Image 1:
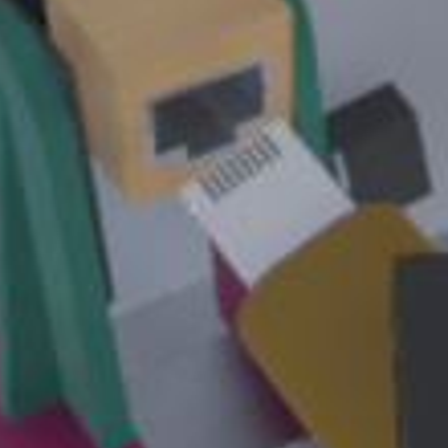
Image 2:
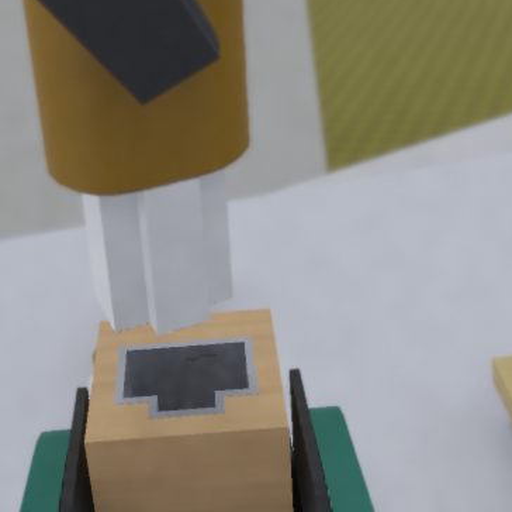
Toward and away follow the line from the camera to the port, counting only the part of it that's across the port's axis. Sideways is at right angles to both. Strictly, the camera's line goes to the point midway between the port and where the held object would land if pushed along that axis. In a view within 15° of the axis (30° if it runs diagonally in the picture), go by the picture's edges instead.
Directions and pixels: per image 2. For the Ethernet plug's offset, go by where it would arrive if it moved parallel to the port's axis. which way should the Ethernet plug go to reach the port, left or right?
right
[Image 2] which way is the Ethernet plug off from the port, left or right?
left
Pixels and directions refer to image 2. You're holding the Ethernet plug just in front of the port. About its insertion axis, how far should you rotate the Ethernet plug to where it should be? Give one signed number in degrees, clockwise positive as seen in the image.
+21°
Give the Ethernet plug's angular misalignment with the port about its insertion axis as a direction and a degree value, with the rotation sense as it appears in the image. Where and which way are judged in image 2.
anticlockwise 21 deg
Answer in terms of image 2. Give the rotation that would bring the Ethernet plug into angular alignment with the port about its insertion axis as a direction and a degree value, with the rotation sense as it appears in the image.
clockwise 21 deg
